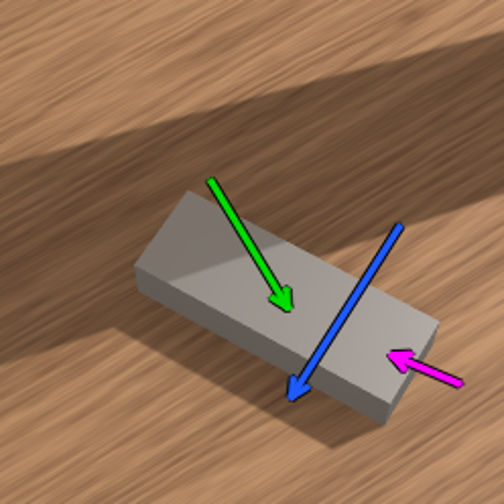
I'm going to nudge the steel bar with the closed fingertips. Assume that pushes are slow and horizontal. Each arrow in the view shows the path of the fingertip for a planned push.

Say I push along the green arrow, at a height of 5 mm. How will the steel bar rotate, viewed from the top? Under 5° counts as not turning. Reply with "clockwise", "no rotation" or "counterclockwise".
counterclockwise
